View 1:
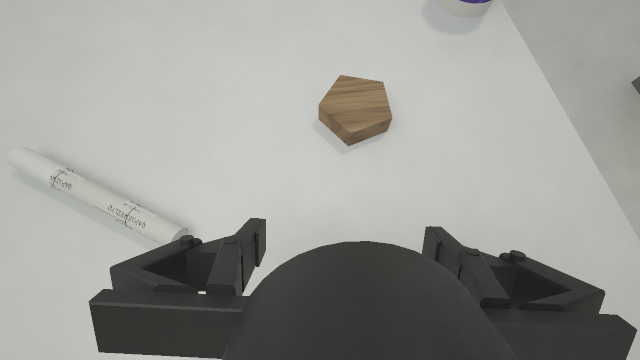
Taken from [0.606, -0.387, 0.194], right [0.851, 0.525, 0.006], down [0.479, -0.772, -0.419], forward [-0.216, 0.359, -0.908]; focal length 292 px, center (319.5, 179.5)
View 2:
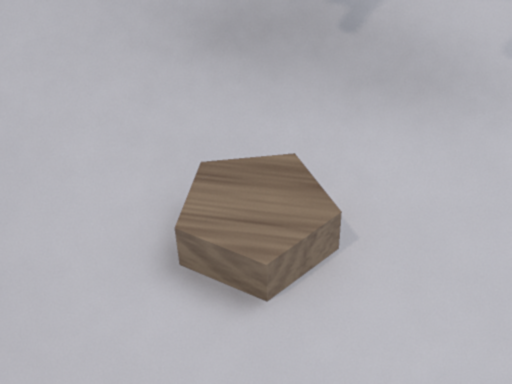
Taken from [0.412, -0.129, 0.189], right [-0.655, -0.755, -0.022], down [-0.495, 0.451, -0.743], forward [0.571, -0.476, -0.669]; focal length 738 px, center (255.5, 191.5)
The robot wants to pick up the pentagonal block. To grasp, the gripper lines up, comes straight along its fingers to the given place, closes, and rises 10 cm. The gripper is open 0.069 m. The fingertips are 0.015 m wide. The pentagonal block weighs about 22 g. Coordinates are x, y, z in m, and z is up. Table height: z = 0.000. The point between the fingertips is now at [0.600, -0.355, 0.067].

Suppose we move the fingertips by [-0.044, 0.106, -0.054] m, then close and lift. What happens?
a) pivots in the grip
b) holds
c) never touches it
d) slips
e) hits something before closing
b

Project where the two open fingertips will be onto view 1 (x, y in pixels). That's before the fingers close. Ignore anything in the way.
[312, 107] and [402, 110]

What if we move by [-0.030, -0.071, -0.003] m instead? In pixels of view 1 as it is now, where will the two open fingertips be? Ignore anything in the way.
[95, 350] and [274, 359]
